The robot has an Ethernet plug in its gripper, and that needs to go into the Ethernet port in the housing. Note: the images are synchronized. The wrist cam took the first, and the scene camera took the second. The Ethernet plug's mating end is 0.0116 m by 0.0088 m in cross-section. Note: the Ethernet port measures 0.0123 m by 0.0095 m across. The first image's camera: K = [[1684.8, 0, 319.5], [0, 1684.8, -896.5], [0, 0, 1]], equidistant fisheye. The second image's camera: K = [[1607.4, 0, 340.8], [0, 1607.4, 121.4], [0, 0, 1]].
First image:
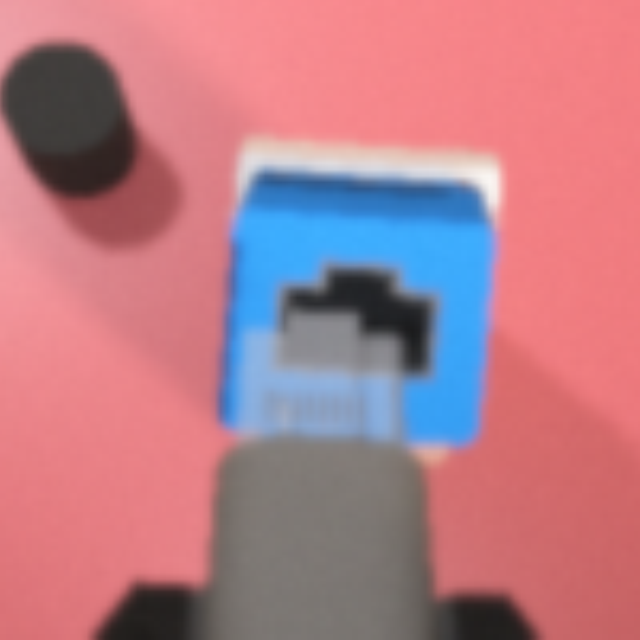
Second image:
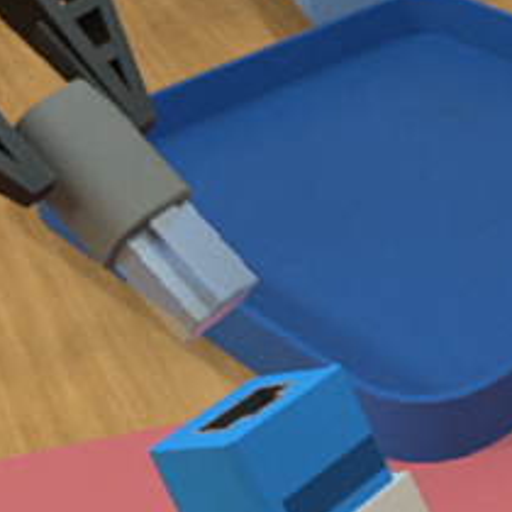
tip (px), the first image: (318, 361)
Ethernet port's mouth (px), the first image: (355, 331)
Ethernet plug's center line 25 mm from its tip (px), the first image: (318, 595)
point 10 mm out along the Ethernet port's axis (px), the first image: (352, 367)
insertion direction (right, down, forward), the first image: [0.04, 0.41, 0.91]
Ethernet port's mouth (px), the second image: (243, 407)
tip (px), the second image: (221, 312)
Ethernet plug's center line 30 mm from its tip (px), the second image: (79, 153)
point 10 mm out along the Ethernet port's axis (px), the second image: (211, 342)
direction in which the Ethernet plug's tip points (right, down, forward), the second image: [0.67, 0.72, -0.17]
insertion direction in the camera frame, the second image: [0.42, 0.90, 0.10]
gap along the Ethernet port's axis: 13.1 mm
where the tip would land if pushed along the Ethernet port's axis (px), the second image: (262, 397)
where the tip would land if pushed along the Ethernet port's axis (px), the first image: (325, 314)
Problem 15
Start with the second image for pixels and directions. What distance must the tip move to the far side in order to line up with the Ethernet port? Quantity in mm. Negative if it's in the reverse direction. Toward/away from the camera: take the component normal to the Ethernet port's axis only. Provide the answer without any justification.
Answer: -0.2
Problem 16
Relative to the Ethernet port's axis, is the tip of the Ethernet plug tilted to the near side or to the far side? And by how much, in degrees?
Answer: near side, 18.3°
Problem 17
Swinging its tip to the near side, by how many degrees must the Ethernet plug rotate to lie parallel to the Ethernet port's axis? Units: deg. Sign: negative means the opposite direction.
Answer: -18.3
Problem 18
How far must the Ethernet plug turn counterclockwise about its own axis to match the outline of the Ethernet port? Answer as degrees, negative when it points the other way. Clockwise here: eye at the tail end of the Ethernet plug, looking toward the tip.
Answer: 0.0
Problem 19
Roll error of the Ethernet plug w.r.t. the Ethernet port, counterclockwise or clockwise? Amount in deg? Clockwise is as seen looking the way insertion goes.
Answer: 0.0°
